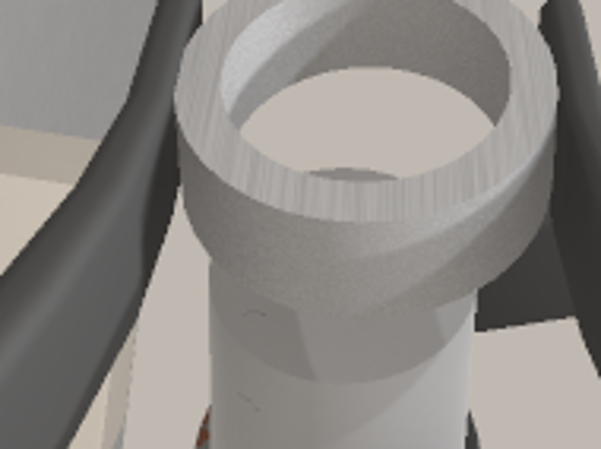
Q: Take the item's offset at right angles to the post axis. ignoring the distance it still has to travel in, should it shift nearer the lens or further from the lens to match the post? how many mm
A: nearer the lens, 0.9 mm
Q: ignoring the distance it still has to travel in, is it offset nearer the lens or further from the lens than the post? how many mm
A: further from the lens, 0.9 mm
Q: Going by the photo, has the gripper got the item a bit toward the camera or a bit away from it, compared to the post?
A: A bit away from the camera, 0.9 mm.
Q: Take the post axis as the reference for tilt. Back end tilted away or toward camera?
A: toward
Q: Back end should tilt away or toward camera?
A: away
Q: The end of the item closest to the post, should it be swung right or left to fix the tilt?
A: It should be swung left.
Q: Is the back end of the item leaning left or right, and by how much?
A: Left, 2°
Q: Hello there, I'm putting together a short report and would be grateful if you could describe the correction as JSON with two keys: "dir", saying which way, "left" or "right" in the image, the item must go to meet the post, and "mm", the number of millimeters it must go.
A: {"dir": "left", "mm": 1.9}
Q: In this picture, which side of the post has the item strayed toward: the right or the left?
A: It has strayed toward the right.
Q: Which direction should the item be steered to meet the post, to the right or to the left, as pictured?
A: It should be steered to the left.
